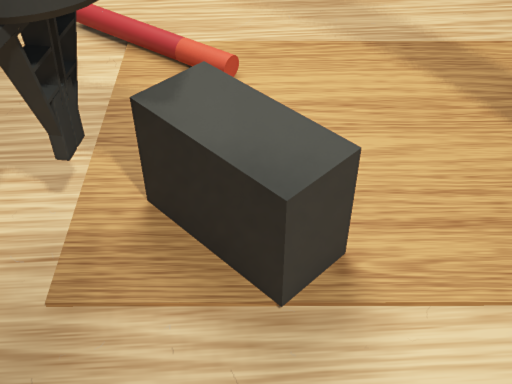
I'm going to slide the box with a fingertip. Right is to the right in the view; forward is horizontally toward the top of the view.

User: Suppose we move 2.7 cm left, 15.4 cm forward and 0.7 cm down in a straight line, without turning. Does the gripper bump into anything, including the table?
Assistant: No
